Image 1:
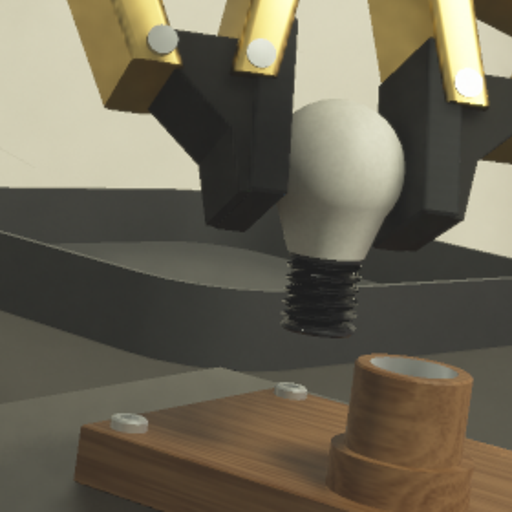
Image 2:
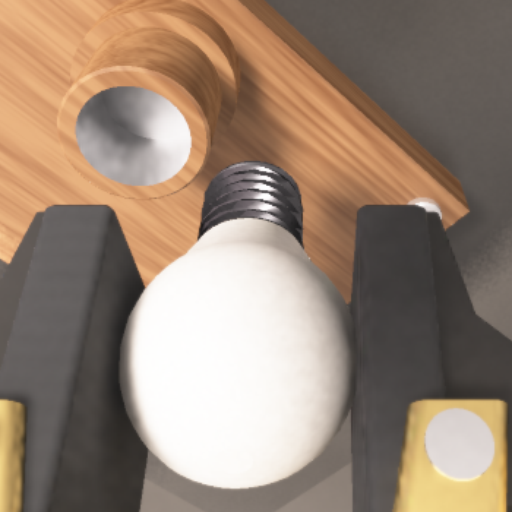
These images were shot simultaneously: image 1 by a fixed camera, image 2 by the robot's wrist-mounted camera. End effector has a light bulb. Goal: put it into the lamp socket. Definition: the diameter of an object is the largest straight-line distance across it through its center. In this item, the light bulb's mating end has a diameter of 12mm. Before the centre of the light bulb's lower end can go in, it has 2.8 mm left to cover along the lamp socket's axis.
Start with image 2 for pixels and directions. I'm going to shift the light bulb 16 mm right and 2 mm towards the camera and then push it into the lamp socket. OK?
No. That move goes the wrong way. Move the light bulb 16 mm left and 2 mm towards the camera. Then guide it straight in.
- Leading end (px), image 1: [317, 330]
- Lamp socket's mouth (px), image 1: [414, 367]
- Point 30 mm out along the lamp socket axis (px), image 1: [441, 173]
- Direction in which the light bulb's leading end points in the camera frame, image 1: [-0.11, 0.99, 0.01]
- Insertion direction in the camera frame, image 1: [-0.14, 0.99, 0.02]
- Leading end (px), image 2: [253, 199]
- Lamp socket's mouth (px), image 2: [133, 137]
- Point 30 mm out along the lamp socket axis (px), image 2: [57, 311]
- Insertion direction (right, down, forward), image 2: [-0.01, -0.51, 0.86]
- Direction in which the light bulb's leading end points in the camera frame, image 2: [-0.04, -0.52, 0.85]
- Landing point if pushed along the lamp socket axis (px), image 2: [255, 187]
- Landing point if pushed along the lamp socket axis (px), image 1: [314, 348]

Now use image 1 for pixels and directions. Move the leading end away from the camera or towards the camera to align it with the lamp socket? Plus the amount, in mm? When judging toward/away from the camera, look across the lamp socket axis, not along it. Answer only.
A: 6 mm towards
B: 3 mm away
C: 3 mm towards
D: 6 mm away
C

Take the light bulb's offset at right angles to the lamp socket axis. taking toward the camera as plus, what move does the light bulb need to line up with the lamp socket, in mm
+3 mm
